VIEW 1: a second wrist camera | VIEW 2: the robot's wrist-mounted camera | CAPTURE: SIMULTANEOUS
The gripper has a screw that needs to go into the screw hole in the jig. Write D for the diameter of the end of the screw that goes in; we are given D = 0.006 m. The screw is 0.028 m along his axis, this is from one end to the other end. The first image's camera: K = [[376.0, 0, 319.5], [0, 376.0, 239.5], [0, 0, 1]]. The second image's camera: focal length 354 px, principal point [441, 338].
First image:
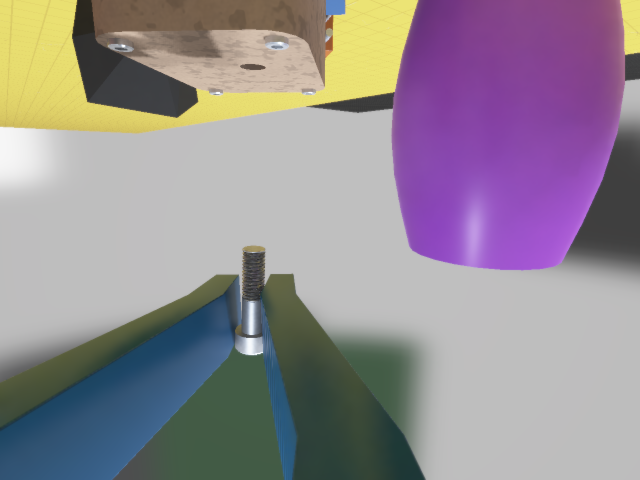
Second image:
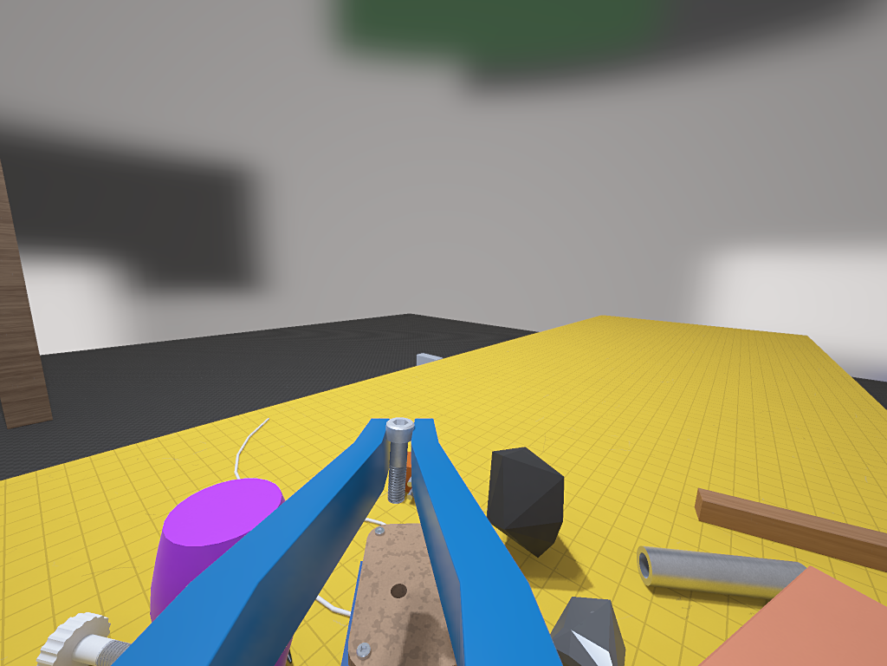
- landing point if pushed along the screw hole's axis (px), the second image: [395, 606]
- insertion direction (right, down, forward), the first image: [0.01, -0.98, -0.21]
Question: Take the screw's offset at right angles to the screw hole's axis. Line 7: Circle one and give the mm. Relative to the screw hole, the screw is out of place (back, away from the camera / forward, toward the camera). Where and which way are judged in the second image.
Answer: Forward, toward the camera, 6 mm
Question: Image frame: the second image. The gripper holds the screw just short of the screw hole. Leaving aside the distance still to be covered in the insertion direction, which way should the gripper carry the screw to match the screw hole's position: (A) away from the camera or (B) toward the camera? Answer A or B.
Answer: A
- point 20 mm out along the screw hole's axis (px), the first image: [254, 150]
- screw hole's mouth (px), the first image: [252, 67]
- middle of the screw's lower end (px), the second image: [396, 498]
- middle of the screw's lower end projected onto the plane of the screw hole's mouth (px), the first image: [248, 60]
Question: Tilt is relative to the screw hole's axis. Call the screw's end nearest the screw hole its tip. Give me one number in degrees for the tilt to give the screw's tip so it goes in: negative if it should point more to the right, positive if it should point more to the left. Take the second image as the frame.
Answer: -2.9°
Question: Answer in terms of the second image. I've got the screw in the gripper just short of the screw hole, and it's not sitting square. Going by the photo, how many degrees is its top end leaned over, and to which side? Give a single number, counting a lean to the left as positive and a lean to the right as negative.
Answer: -2.9°
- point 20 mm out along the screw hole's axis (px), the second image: [399, 545]
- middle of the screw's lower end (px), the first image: [254, 248]
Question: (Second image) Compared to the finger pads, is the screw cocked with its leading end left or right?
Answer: left
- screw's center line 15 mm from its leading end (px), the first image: [253, 303]
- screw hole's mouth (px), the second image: [398, 590]
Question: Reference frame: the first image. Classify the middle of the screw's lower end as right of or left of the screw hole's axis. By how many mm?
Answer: 1 mm left
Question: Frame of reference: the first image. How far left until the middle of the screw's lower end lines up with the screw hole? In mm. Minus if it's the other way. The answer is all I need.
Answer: -1
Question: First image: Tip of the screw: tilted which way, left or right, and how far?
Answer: 2.4° to the right
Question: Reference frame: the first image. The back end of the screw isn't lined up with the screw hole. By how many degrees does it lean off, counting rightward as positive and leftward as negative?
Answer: -2.4°
